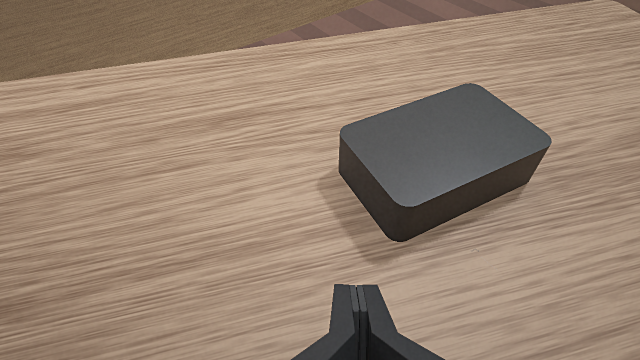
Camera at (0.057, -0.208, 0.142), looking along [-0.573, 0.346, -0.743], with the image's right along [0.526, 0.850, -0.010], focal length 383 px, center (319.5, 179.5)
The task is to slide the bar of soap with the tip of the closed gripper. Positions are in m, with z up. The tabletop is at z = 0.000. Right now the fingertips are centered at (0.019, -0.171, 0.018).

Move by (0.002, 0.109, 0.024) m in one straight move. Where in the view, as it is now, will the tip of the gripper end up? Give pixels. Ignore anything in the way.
(594, 144)

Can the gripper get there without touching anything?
Yes

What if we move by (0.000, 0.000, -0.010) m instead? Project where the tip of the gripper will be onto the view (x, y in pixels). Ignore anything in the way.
(353, 325)

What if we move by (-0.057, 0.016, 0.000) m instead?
(309, 185)
